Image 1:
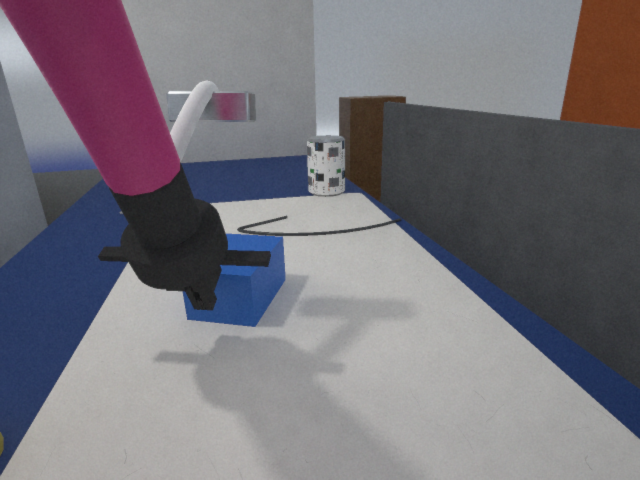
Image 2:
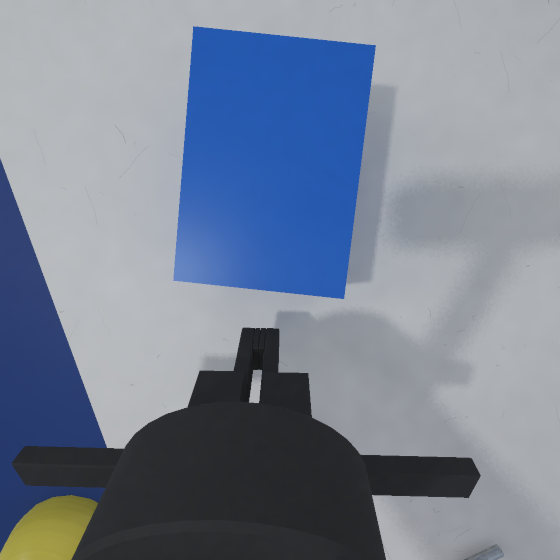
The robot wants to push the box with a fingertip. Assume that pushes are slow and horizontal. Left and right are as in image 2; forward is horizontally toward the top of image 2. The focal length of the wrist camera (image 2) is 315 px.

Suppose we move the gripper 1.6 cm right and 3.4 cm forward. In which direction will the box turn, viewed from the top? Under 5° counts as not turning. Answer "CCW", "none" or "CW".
CCW

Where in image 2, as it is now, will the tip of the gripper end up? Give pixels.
(294, 265)

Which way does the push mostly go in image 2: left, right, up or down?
up

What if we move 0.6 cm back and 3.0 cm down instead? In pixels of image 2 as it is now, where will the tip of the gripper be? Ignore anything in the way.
(264, 334)

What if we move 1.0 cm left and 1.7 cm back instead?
(240, 373)

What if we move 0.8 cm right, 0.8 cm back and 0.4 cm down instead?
(278, 352)

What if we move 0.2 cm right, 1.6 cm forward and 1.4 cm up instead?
(263, 310)

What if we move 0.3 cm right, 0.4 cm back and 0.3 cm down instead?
(268, 345)

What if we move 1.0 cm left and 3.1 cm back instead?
(240, 402)
